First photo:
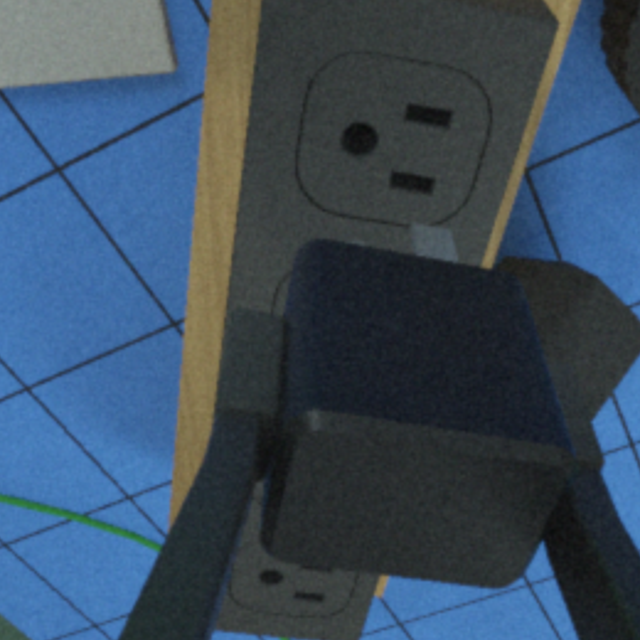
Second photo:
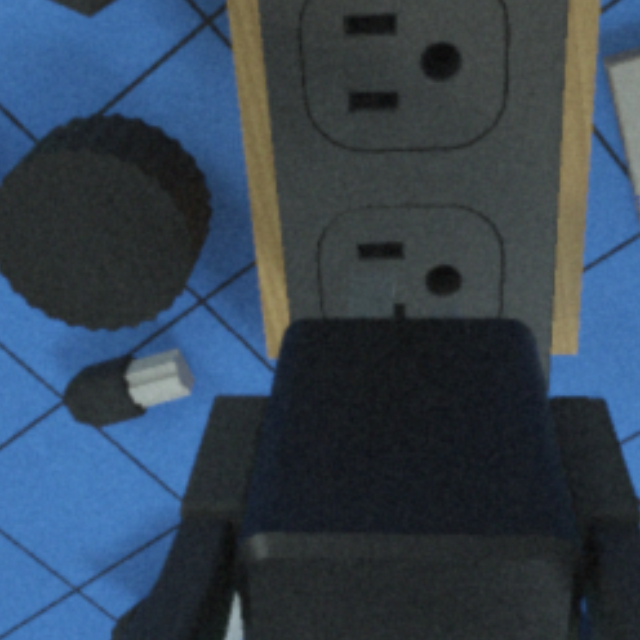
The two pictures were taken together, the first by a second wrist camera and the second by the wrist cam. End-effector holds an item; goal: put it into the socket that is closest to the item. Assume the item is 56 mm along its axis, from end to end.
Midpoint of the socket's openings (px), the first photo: (391, 145)
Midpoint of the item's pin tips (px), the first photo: (389, 257)
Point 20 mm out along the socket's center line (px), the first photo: (398, 196)
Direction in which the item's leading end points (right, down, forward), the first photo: [-0.01, -0.62, 0.78]
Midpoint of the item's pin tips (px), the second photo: (407, 313)
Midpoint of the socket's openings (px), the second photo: (410, 281)
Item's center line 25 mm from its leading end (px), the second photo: (408, 421)
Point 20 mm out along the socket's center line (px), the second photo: (411, 346)
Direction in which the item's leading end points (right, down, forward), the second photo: [0.04, -0.43, 0.90]
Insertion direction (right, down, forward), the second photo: [0.04, -0.43, 0.90]
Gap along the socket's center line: 24.0 mm
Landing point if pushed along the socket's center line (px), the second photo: (407, 238)
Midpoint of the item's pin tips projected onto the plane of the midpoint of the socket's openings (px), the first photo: (383, 191)
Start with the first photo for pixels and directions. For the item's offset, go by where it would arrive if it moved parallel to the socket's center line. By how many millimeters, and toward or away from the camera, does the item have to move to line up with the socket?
8.5 mm toward the camera.
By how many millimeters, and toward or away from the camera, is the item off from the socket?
8.5 mm away from the camera.
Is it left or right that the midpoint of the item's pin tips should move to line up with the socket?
Right
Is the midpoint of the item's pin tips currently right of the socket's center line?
No
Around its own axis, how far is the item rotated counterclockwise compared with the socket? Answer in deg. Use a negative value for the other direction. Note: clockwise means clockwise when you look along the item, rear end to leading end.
-1
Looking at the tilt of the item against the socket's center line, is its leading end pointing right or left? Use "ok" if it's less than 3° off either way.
ok
